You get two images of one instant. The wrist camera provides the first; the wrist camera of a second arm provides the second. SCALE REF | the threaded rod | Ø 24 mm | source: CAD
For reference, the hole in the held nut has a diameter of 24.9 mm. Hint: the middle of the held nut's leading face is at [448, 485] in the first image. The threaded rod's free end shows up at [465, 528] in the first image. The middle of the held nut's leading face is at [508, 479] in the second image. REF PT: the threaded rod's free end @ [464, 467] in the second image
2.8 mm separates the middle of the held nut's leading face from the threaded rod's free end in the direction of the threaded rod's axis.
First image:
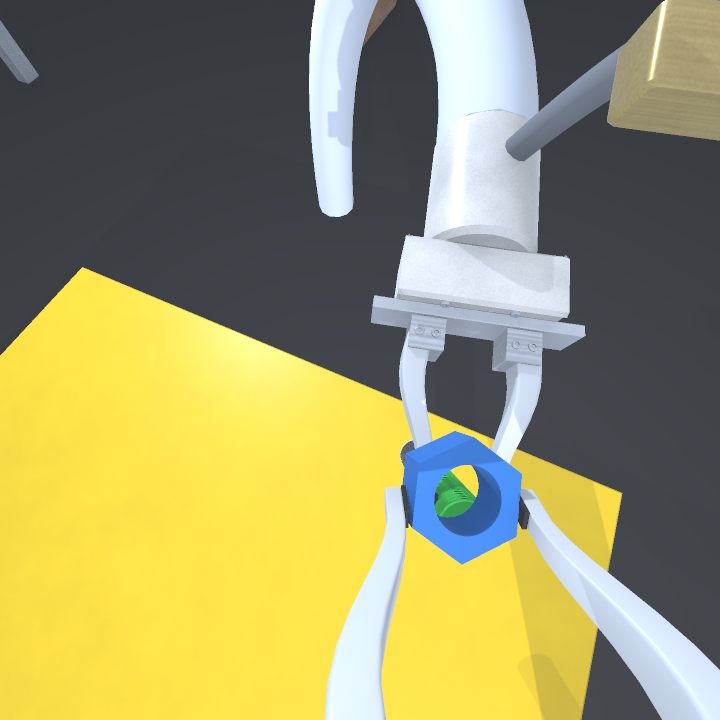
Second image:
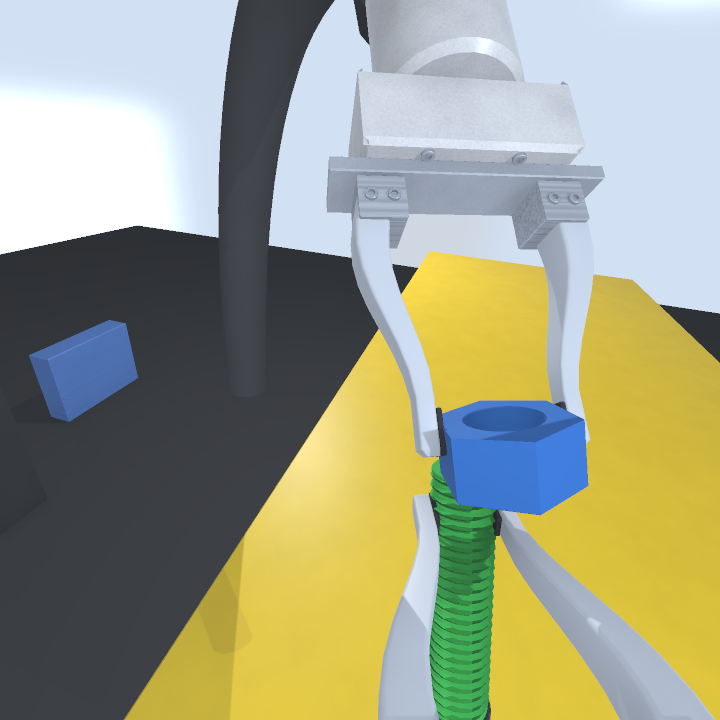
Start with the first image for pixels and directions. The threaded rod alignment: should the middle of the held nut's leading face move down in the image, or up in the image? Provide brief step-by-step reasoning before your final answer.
Leading end at [448, 485], threaded rod at [465, 528]
Gap along the axis ≈ 2.8 mm
Pushed straight on, it lands at [447, 484]
Its miss has a component of 44.5 px up in the image
Scale that way ≈ 2.49 px/mm
Offset = 44.5 / 2.49 = 17.9 mm
Answer: Down
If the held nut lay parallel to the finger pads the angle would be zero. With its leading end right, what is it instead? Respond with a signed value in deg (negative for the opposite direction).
-7
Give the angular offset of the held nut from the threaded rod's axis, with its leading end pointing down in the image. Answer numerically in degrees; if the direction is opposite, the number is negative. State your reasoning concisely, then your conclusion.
Leading end at [448, 485]
20 mm back along its center line: [467, 500]
If it were straight, that would be at [460, 500]
The difference has a component of 0.1 px down in the image
At about 2.88 px/mm, that's 0.1 / 2.88 = 0.0 mm
Its back end leans asin(0.0 / 20) = 0° that way
Answer: 0
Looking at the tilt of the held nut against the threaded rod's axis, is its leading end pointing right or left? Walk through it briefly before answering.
Leading end at [448, 485]
20 mm back along its center line: [467, 500]
If it were straight, that would be at [460, 500]
The difference has a component of 7.6 px right
At about 2.83 px/mm, that's 7.6 / 2.83 = 2.7 mm
Its back end leans asin(2.7 / 20) = 8° that way, so its leading end points left
Answer: Left
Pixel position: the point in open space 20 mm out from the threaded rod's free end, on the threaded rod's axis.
[479, 548]
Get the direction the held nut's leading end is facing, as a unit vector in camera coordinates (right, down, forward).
[-0.12, 0.06, 0.99]
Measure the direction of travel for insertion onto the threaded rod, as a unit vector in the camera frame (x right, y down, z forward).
[0.02, 0.06, 1.00]
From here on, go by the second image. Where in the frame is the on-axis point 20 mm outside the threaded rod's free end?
[465, 413]
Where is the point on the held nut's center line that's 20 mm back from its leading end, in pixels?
[503, 418]
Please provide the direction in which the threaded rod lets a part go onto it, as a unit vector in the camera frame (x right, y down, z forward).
[0.00, 0.99, 0.12]
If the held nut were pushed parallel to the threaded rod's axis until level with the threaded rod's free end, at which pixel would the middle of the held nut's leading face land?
[507, 487]
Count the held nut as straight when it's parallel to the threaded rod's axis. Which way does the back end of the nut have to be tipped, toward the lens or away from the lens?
Away from the lens
